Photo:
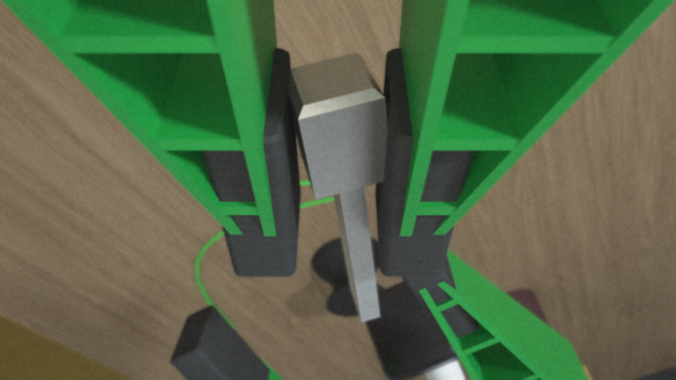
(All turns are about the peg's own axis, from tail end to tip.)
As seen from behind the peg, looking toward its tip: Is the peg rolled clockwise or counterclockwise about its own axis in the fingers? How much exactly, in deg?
counterclockwise, 14 degrees

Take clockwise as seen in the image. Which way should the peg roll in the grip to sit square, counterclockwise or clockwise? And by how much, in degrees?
clockwise, 14 degrees

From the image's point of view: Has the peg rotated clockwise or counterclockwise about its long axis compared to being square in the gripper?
counterclockwise
